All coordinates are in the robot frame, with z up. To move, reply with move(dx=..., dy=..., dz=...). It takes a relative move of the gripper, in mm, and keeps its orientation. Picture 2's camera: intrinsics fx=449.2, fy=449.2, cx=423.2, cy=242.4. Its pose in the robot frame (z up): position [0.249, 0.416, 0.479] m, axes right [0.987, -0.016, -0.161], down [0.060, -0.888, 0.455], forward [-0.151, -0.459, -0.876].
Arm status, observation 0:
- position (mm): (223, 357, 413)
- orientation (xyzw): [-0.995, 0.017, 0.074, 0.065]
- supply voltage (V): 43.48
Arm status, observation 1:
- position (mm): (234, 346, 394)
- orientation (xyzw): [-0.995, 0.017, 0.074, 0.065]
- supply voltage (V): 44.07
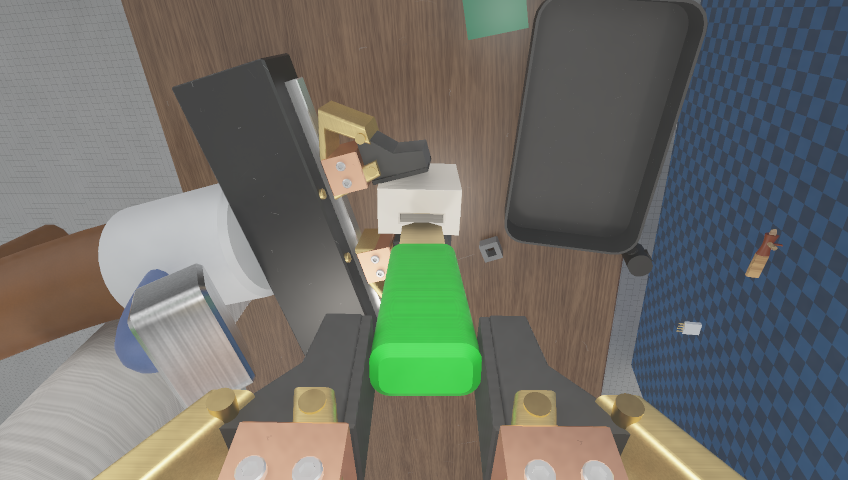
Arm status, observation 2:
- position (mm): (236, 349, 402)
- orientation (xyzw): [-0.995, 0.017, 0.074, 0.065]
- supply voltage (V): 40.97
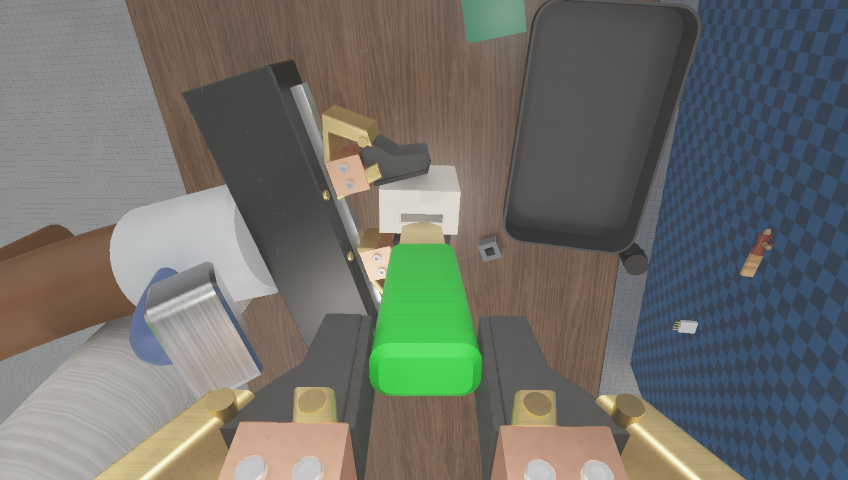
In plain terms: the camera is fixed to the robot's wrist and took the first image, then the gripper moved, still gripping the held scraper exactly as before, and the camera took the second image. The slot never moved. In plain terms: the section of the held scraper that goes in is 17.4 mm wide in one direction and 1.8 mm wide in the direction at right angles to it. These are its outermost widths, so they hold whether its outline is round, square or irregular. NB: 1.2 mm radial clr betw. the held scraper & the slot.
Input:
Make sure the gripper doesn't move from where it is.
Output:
move(dx=0, dy=0, dz=0)
